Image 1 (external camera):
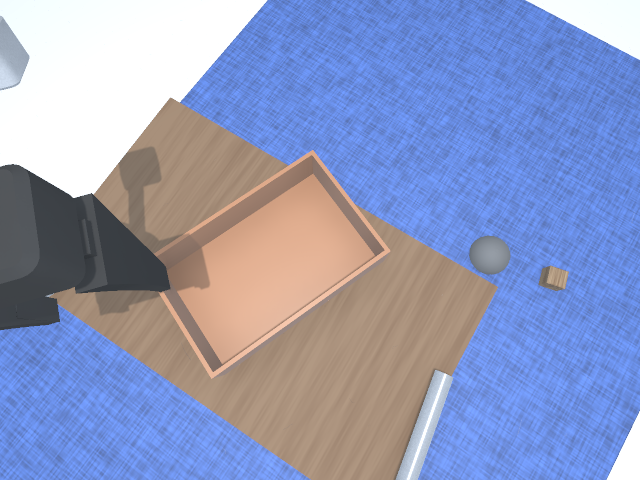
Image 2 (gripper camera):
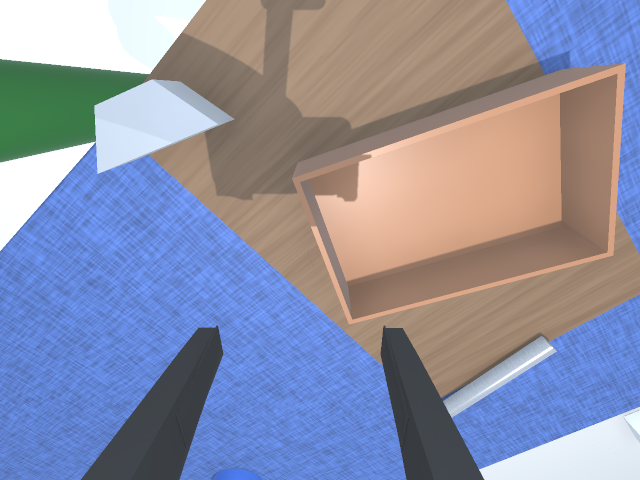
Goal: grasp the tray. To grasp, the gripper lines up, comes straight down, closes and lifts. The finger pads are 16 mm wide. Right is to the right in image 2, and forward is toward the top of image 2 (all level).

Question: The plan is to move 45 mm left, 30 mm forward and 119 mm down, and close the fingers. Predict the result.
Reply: A finger hits the tray on the way in.

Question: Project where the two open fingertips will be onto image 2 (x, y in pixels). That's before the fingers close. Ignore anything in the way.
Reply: (202, 192) and (297, 192)

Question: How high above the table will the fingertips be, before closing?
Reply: 28 mm
